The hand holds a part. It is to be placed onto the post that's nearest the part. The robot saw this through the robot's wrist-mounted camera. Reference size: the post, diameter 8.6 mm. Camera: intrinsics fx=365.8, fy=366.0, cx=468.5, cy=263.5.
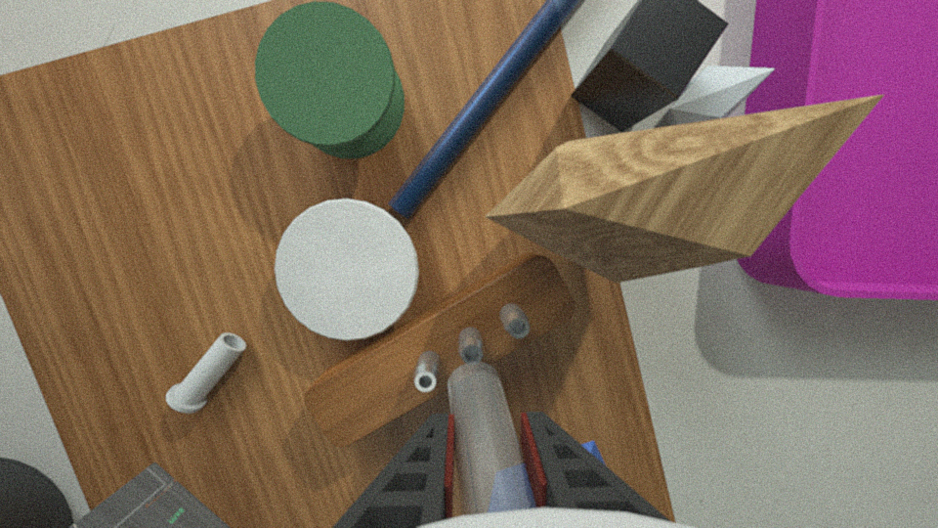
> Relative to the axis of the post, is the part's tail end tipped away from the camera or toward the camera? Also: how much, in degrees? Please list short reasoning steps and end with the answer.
If it were straight, the part would be seen about 24° from end-on
It's seen about 42° from end-on
Its tail end leans 42 - 24 = 18° away from the camera, so its leading end points toward the camera
=> away, 18 degrees
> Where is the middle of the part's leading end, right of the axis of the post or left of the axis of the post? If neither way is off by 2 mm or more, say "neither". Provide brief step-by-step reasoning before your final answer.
Leading end at (473, 382), post at (472, 355)
Gap along the axis ≈ 14.4 mm
Pushed straight on, it lands at (471, 363)
Its miss has a component of 0.9 px left
Scale that way ≈ 3.12 px/mm
Offset = 0.9 / 3.12 = 0.3 mm
=> neither
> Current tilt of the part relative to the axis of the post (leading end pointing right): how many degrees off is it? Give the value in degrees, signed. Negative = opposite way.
-4
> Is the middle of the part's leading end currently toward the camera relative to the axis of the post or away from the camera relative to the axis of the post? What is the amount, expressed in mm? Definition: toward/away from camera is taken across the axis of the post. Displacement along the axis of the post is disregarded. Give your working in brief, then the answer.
Leading end at (473, 382), post at (472, 355)
Gap along the axis ≈ 14.4 mm
Pushed straight on, it lands at (471, 363)
Its miss has a component of 8.4 px away from the camera
Scale that way ≈ 3.03 px/mm
Offset = 8.4 / 3.03 = 2.8 mm
=> away, 2.8 mm
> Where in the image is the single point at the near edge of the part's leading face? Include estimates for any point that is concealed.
(472, 361)
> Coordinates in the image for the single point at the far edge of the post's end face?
(472, 365)
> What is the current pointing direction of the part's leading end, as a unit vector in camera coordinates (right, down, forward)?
[-0.13, -0.40, 0.91]
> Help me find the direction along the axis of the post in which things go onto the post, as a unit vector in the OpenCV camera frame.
[-0.03, -0.10, 0.99]
